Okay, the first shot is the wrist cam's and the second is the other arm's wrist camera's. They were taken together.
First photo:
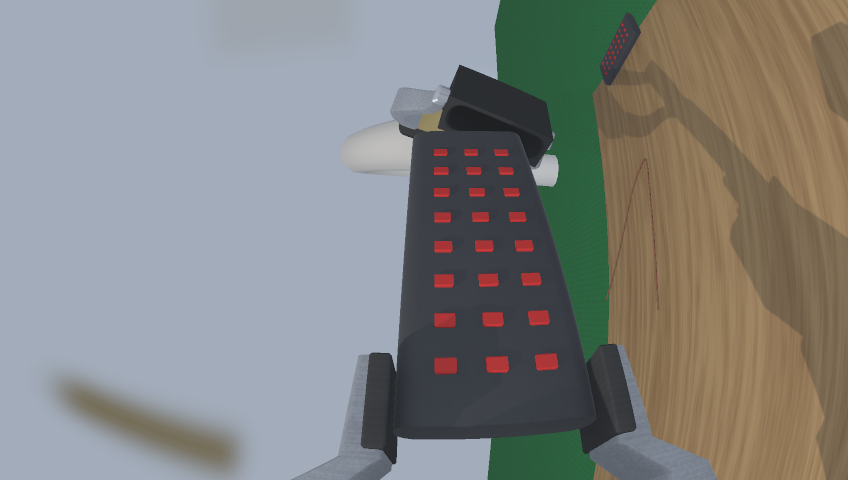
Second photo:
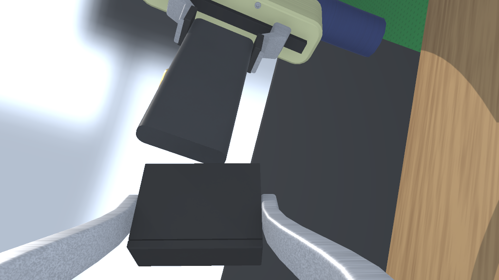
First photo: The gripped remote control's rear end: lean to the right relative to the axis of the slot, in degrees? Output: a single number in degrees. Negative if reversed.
9
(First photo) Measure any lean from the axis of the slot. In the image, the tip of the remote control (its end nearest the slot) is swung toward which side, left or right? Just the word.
left
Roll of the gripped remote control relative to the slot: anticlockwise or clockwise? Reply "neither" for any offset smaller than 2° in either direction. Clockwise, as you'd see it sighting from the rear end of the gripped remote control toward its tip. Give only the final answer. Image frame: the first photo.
anticlockwise
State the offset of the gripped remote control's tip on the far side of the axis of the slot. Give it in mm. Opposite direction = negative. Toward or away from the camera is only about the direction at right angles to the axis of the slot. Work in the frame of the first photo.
-3.4
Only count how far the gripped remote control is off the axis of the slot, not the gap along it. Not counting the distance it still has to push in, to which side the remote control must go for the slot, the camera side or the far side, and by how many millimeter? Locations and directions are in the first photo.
To the far side, 3.4 mm.
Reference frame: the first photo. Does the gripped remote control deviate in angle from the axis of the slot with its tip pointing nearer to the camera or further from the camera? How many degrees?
3° further
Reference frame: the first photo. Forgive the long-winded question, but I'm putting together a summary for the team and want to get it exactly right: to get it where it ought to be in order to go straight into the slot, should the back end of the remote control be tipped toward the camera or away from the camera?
Away
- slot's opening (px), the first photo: (495,133)
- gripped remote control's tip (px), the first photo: (467,144)
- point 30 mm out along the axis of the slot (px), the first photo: (493,173)
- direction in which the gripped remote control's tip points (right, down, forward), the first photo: [0.02, -0.73, 0.69]
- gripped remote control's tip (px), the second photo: (181,146)
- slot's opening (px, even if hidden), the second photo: (204,174)
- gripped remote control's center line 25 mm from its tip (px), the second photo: (193,115)
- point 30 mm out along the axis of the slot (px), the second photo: (208,127)
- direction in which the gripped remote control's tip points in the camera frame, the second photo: [-0.12, 0.69, -0.71]
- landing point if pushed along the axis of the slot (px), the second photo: (177,173)
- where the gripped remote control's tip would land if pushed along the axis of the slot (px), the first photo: (470,124)
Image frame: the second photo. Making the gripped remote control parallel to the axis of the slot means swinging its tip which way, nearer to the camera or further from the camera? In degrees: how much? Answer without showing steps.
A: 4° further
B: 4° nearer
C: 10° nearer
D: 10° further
A
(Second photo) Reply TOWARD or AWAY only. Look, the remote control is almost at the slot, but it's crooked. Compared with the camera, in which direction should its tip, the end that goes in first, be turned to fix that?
AWAY
